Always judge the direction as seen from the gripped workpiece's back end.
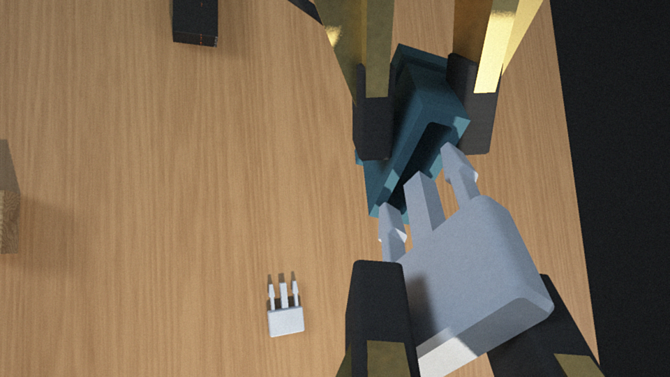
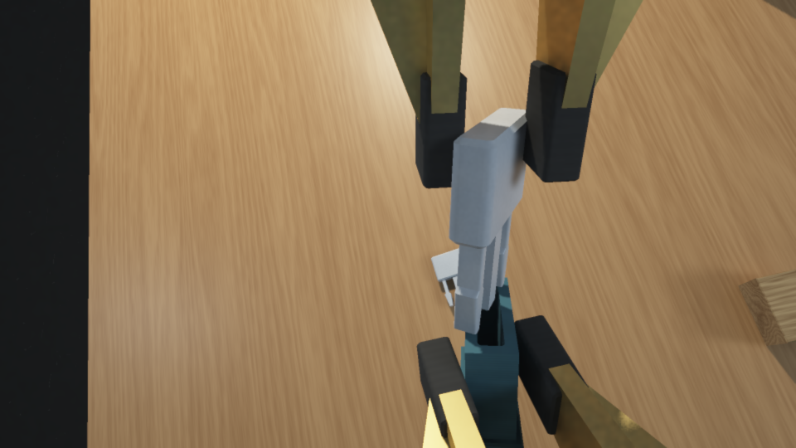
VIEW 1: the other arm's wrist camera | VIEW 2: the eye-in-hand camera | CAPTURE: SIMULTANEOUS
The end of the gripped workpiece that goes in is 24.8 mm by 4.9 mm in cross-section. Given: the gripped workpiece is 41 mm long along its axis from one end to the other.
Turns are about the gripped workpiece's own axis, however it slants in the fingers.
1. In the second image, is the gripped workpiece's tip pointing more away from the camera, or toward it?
Away

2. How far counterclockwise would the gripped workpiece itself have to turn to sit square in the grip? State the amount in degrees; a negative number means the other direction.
31

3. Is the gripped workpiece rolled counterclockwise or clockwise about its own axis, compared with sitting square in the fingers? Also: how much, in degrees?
Clockwise, 31°
